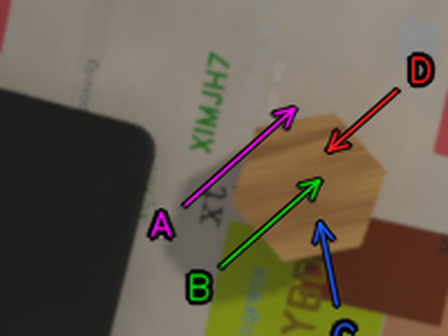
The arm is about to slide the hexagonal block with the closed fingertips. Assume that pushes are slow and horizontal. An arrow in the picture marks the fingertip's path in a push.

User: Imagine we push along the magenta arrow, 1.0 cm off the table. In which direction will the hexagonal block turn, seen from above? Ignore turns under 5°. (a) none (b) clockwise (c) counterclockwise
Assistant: b
